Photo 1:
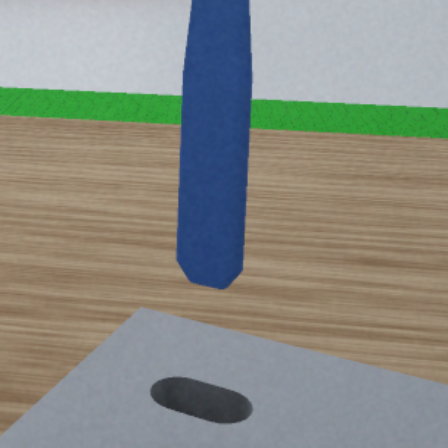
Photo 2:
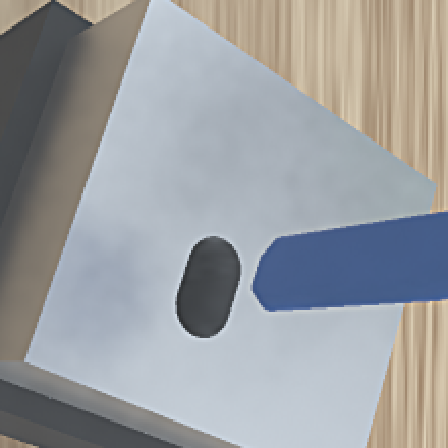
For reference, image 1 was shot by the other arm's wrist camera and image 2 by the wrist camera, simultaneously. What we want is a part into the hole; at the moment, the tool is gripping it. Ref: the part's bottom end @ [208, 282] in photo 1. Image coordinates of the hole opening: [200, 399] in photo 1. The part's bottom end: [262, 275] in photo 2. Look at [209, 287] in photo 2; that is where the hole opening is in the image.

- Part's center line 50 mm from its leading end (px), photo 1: [218, 37]
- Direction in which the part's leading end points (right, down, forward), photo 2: [-0.59, -0.01, 0.80]
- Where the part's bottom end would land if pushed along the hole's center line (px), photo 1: [203, 388]

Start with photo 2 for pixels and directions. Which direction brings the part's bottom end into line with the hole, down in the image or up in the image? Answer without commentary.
Down

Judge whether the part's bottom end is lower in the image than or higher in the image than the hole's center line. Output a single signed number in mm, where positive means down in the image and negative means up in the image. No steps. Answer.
-1.2
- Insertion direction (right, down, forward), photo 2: [-0.59, -0.01, 0.81]
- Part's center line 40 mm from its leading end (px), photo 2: [429, 257]
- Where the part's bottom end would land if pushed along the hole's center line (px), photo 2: [192, 283]

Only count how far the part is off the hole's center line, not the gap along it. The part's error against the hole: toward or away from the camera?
Toward
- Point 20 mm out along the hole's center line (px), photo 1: [204, 306]
